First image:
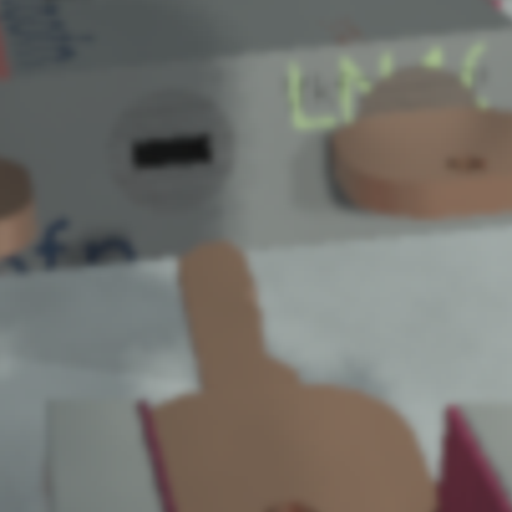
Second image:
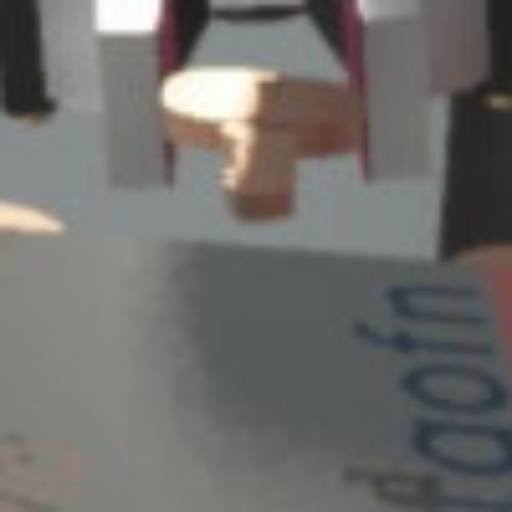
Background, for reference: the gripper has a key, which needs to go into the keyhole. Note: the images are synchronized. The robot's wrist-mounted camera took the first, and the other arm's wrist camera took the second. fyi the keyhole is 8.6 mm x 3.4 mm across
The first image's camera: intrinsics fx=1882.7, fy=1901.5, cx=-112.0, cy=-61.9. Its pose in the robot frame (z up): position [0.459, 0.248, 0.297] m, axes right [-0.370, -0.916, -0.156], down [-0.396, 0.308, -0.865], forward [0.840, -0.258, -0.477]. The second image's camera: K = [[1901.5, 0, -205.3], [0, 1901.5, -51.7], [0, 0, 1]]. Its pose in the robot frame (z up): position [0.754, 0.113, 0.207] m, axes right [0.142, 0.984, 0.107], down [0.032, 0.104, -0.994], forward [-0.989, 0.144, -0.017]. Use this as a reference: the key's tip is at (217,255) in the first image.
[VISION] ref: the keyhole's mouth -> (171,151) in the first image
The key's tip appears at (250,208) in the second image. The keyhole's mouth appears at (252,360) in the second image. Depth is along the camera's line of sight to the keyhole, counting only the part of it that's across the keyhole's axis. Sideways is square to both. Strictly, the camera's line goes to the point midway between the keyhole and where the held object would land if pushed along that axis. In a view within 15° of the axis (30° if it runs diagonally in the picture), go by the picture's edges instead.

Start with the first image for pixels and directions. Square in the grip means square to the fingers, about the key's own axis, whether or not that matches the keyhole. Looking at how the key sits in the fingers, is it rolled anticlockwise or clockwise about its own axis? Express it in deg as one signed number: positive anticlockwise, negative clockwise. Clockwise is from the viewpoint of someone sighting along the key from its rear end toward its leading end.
6
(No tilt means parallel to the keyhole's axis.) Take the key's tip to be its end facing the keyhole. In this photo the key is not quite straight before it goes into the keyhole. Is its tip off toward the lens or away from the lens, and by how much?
Toward the lens, 5°
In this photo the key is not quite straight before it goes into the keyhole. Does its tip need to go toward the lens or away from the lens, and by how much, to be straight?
Away from the lens, 5°
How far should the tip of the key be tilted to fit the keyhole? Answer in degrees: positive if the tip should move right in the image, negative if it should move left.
-5°
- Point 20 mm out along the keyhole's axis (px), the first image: (201,217)
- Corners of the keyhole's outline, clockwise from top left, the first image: (131,140), (210,133), (212,162), (133,170)
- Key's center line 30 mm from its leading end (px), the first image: (266,441)
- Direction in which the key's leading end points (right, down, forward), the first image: [0.04, -0.32, 0.95]
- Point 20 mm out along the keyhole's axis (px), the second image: (250,252)
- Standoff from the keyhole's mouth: 29.7 mm
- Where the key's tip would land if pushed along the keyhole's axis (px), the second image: (252,360)
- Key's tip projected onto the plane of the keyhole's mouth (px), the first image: (171,152)
